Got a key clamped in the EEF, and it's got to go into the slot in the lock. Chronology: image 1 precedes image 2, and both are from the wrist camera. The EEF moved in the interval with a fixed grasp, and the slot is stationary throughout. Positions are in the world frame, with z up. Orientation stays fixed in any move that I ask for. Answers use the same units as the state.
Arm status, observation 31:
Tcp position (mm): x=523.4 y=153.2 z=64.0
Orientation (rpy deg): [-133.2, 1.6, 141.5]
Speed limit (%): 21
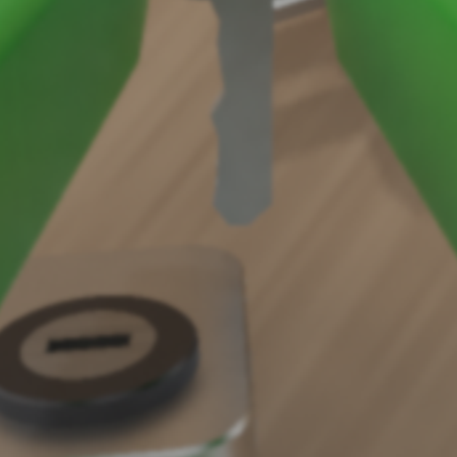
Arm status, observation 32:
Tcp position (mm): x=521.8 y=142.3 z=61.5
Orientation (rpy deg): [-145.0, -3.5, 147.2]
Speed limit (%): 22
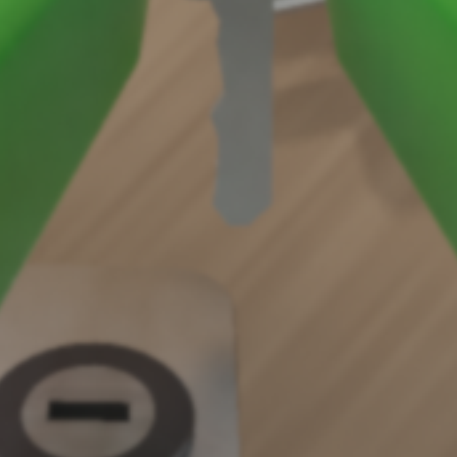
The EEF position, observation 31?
x=523.4 y=153.2 z=64.0

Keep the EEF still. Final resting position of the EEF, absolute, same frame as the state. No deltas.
x=521.8 y=142.3 z=61.5
